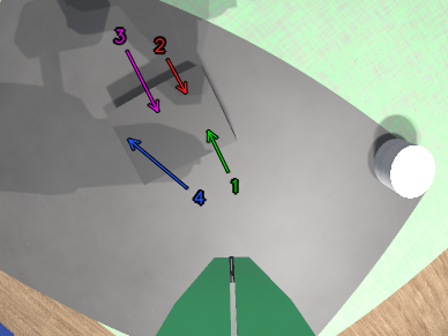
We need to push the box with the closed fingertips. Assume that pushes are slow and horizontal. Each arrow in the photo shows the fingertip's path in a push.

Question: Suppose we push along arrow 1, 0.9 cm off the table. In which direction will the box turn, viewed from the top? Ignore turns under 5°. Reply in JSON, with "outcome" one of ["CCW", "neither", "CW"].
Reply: {"outcome": "CCW"}
